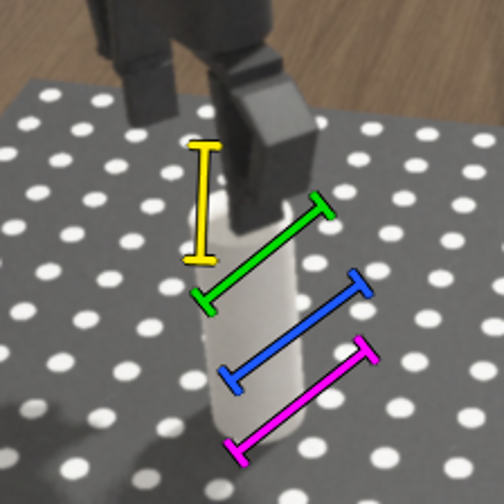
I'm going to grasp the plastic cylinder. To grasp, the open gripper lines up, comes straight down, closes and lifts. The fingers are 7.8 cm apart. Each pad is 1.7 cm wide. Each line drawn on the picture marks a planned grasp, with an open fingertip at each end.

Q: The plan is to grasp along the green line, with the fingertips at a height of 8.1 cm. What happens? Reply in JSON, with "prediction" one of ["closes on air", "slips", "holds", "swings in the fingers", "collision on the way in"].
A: {"prediction": "holds"}
